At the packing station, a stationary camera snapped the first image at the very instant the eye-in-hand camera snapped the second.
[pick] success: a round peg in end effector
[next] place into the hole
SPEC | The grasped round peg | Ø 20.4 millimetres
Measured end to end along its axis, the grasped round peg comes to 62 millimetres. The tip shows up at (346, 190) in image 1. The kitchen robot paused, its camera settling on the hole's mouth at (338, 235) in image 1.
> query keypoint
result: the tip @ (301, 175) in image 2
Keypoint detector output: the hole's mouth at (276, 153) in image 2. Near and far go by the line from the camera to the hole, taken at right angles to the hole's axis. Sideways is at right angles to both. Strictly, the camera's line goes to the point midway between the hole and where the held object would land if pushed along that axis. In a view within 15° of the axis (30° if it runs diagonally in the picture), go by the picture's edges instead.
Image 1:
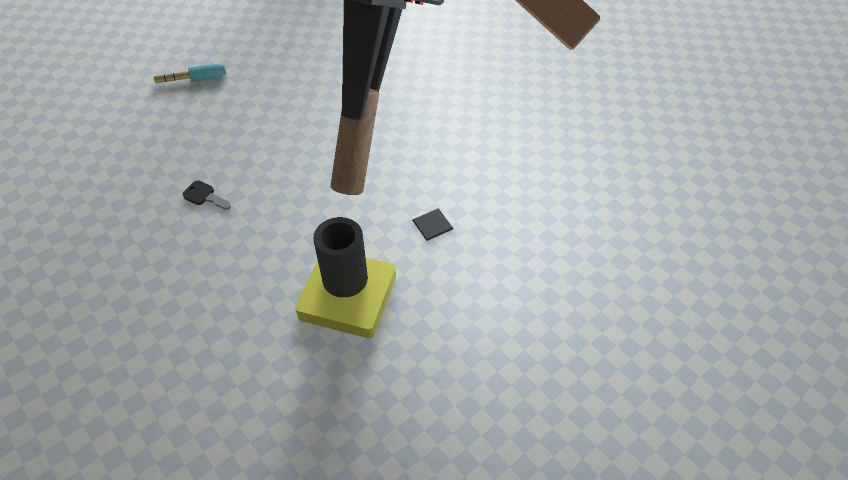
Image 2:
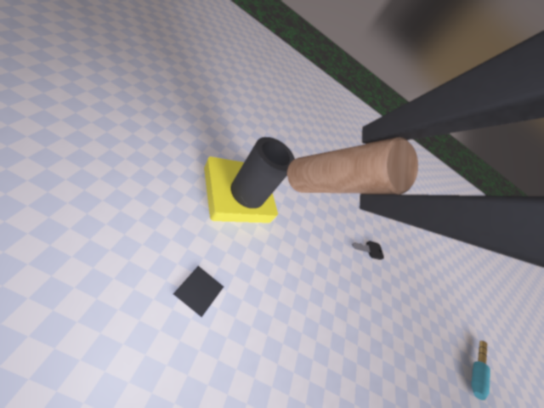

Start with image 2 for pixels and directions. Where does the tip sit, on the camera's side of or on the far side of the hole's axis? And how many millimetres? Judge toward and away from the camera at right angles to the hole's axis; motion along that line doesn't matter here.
Camera's side, 17 mm
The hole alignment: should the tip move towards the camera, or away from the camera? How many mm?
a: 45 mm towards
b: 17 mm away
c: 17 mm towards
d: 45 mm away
b
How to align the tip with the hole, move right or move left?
Left
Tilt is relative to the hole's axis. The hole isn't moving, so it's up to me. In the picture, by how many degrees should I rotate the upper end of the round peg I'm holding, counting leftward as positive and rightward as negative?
21°
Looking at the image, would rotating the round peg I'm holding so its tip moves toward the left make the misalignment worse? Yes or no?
Yes
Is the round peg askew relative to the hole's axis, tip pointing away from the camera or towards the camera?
Away
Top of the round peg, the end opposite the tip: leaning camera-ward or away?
Camera-ward
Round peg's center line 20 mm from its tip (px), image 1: (351, 158)
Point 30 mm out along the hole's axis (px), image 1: (332, 203)
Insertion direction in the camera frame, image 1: [0.00, 0.60, 0.80]
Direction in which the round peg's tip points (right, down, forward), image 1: [-0.19, 0.93, 0.33]
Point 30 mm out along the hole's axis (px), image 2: (301, 117)
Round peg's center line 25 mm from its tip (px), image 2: (331, 172)
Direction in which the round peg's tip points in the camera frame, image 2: [-0.49, -0.05, 0.87]
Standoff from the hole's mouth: 11 mm
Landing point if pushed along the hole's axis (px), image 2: (290, 186)
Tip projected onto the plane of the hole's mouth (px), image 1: (348, 202)
